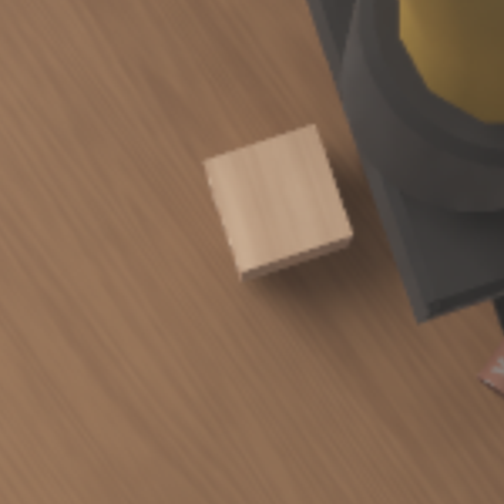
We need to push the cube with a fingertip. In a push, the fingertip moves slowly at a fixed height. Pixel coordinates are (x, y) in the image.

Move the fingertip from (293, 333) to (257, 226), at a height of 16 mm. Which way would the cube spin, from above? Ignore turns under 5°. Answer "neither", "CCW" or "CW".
CW
